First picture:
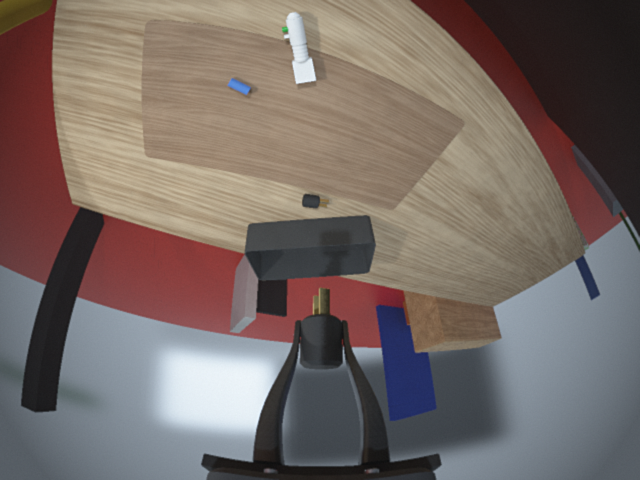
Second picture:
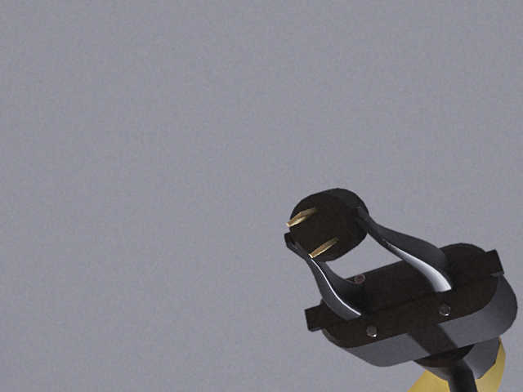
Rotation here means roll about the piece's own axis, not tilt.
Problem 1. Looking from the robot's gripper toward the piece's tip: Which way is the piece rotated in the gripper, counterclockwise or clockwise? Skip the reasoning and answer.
clockwise

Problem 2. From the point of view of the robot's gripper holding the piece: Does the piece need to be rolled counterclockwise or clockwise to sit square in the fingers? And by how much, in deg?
17° counterclockwise

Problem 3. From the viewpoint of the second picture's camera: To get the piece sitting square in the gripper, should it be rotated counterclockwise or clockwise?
clockwise

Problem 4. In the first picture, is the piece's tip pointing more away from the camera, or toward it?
away
